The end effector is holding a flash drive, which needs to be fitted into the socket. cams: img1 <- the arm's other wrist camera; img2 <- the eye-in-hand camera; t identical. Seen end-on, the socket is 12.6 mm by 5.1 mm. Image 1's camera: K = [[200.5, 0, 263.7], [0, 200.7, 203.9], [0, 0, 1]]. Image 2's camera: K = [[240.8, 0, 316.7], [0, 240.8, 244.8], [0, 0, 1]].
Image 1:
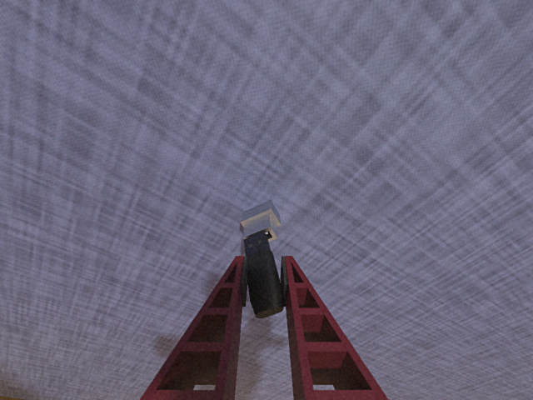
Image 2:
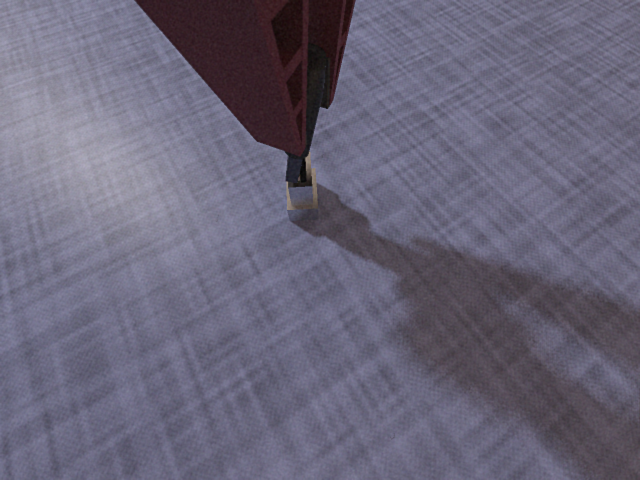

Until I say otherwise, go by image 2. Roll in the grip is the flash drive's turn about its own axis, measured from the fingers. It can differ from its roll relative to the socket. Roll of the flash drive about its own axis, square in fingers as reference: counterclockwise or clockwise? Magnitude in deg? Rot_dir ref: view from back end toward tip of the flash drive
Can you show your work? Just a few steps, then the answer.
Across its tip, its midline runs from [286, 169] to [298, 171]
Square in the fingers, that would run from [286, 167] to [297, 172]
So it's rolled about 22° counterclockwise
Final answer: counterclockwise, 22°
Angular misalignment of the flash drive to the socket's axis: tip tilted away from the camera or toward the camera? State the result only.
toward
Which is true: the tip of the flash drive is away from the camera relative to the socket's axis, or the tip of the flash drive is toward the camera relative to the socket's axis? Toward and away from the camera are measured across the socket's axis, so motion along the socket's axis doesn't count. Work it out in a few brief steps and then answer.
Image 2: tip at [292, 170], socket at [299, 168]
Image 1: tip at [255, 237], socket at [260, 238]
Let g be the gap along the axis, d the offset away from image 2's camera, and s the offset to the right in image 2
s ≈ -2.7 mm
In image 2 it looks -0.3 mm out along the axis: 0.63 g + 0.78 d + 0.02 s = -0.3
In image 1 it looks -0.4 mm out along the axis: 0.66 g - 0.42 d + 0.62 s = -0.4
Solving: g = 1.1 mm, d = -1.2 mm
Final answer: toward
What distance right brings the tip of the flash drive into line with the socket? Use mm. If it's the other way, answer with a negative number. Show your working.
Tip at [292, 170], socket at [299, 168]
Gap along the axis ≈ 1.2 mm
Pushed straight in, it lands at [292, 172]
Its miss has a component of 7.2 px left
Scale that way ≈ 2.63 px/mm
Offset = 7.2 / 2.63 = 2.7 mm
Final answer: 2.7
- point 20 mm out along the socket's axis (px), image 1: [259, 267]
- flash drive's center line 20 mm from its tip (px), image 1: [261, 271]
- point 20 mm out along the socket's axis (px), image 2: [294, 125]
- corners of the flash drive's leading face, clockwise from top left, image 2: [287, 157], [299, 159], [297, 183], [285, 181]
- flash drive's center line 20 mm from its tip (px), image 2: [300, 123]
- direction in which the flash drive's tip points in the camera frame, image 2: [-0.21, 0.44, 0.87]
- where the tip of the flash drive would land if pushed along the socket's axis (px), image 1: [255, 235]
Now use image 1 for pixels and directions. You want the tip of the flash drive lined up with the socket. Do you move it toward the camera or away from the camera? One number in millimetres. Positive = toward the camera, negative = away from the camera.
-1.5
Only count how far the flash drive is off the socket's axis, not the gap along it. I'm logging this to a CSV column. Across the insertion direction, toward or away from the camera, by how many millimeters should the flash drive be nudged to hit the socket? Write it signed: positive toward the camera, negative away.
-1.5
